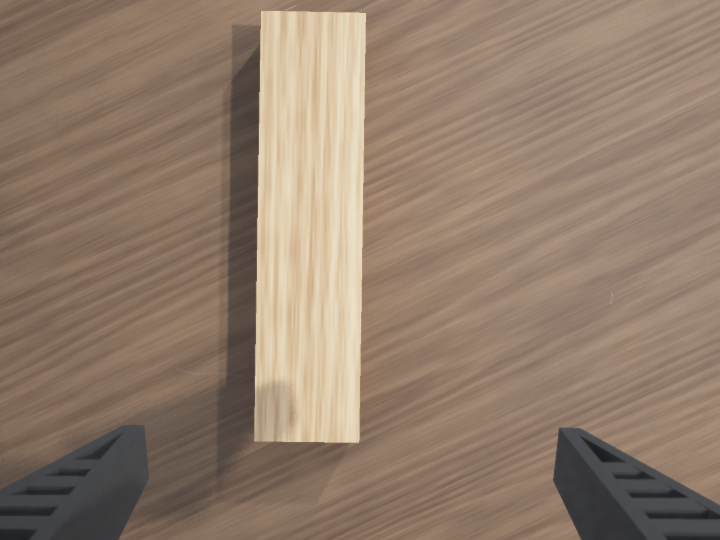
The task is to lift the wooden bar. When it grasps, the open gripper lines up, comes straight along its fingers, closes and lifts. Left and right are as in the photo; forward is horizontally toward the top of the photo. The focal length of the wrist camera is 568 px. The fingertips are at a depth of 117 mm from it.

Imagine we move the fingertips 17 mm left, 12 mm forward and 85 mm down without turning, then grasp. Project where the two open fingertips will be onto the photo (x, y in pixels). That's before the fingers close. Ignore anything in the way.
[186, 341] and [423, 343]

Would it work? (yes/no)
no
